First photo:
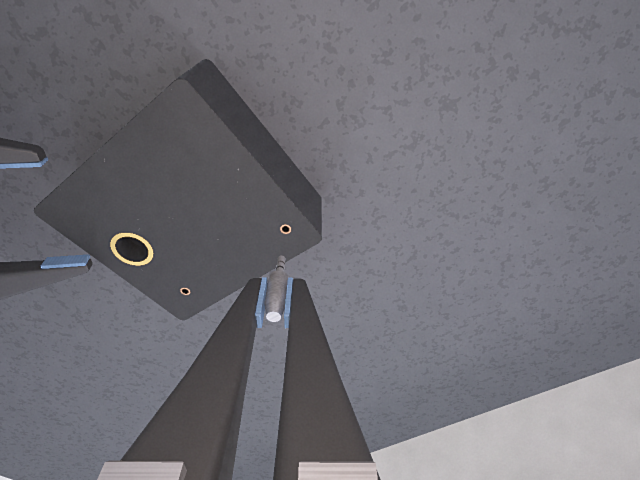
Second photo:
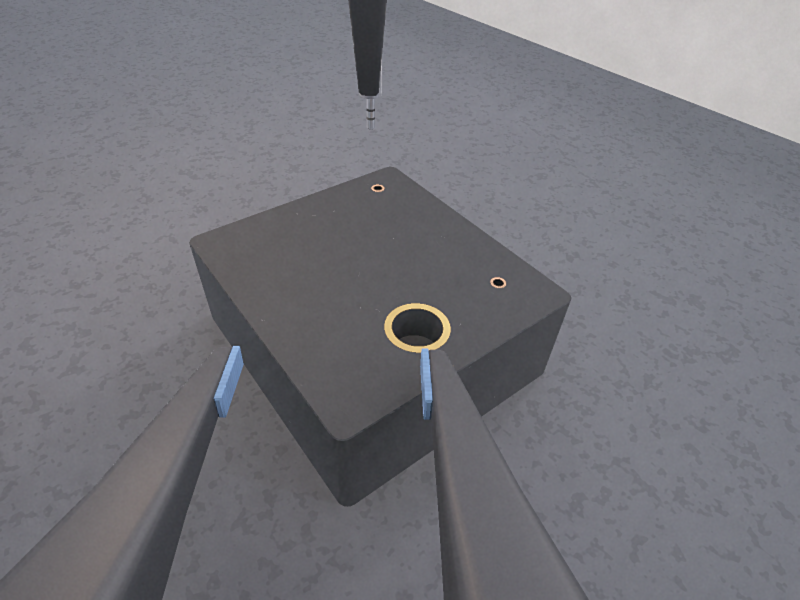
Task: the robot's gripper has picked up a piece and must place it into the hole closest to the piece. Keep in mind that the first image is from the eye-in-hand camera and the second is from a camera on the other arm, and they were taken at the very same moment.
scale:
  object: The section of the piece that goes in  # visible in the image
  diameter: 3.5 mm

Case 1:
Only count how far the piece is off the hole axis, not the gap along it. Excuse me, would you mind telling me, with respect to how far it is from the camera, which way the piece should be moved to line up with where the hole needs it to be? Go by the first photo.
Farther from the camera
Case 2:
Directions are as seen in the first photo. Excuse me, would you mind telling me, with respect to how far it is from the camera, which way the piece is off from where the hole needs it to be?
Too near the camera
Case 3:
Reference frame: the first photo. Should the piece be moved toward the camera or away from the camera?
away from the camera
